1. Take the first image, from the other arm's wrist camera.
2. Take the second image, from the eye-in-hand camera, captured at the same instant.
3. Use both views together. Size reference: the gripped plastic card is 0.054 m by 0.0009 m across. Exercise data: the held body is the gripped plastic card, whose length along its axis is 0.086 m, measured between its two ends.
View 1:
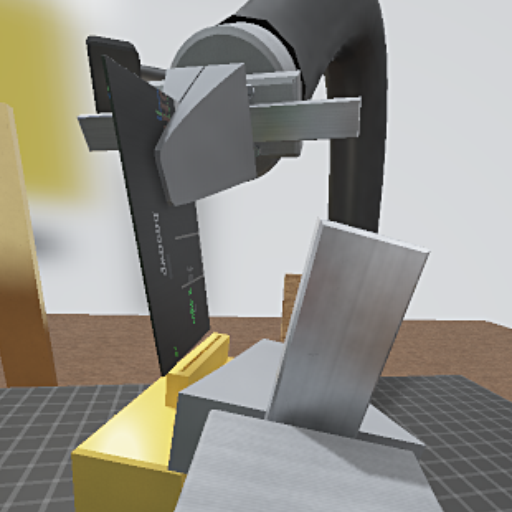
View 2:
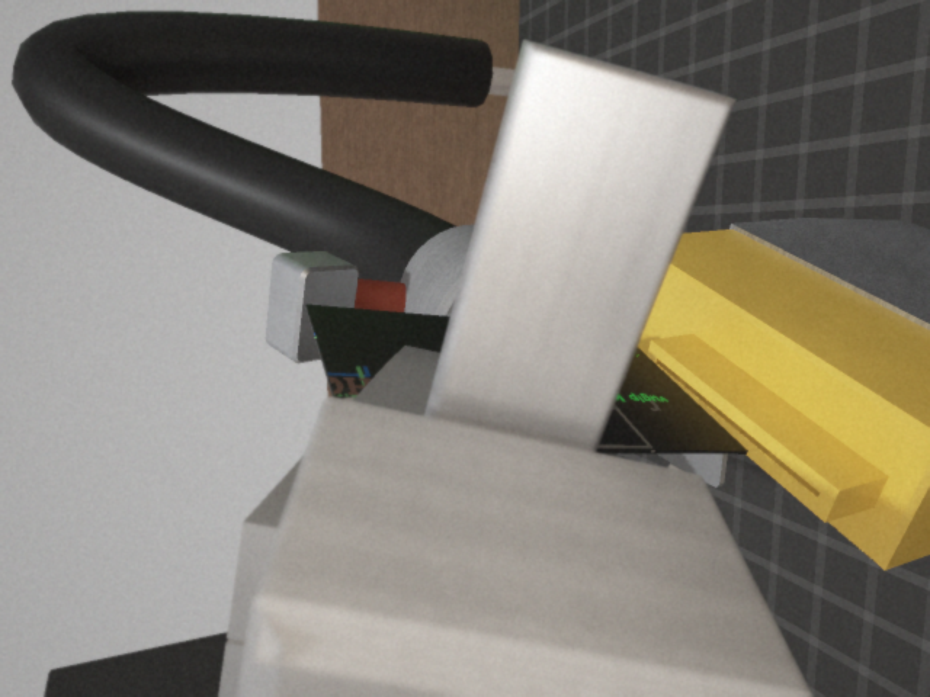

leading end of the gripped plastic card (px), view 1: (190, 349)
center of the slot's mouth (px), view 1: (203, 350)
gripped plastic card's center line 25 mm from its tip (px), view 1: (180, 287)
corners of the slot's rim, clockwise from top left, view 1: (180, 370), (218, 335), (220, 336), (183, 370)
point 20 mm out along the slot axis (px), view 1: (207, 305)
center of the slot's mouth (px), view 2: (726, 418)
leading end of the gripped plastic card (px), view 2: (676, 384)
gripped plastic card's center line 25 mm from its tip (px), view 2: (589, 380)
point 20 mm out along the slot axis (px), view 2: (655, 434)
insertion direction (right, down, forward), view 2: [0.92, -0.13, 0.37]
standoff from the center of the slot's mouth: 4.2 mm
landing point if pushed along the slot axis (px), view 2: (690, 382)
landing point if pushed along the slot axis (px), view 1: (189, 359)
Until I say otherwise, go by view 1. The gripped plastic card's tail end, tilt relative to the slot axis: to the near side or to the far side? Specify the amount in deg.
1° to the near side
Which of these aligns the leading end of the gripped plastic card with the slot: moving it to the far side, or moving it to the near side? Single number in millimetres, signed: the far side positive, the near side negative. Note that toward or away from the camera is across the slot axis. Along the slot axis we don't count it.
+12.5
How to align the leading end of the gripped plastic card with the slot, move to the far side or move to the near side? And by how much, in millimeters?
12.5 mm to the far side
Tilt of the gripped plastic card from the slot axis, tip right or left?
right
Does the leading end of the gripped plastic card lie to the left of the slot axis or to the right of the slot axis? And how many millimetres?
5.6 mm left
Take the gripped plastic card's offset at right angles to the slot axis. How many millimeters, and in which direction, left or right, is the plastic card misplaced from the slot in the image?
5.6 mm, left
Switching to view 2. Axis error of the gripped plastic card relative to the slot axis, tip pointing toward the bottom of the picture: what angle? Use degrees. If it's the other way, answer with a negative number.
+11
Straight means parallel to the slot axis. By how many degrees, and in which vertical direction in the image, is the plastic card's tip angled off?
11° down
